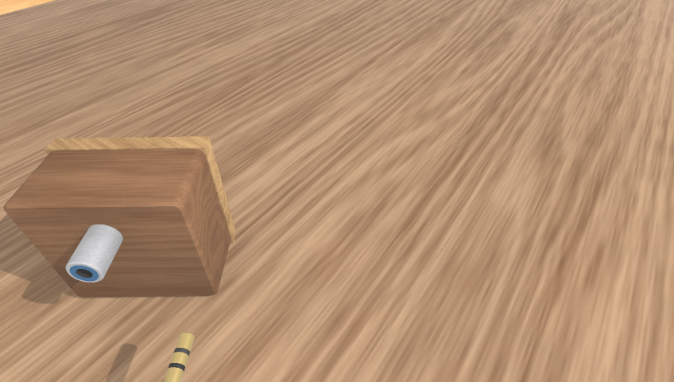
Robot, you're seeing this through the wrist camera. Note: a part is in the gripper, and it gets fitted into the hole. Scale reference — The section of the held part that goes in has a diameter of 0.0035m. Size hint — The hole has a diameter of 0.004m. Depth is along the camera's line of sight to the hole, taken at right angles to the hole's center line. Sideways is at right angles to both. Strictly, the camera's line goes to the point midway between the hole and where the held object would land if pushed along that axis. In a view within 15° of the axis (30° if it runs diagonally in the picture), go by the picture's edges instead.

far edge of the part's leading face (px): (186, 336)
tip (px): (188, 334)
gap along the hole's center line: 12.8 mm
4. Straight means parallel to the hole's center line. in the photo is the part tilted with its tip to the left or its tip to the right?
right
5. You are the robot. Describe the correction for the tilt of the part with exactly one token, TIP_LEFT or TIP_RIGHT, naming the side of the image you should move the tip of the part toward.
TIP_LEFT
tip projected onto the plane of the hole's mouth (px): (201, 288)
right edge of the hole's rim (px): (92, 275)
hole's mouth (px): (84, 273)
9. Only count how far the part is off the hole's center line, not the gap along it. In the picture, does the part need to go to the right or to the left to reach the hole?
It needs to go to the left.
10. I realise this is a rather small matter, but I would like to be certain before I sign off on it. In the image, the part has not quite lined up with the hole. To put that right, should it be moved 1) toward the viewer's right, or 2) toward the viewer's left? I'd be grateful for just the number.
2
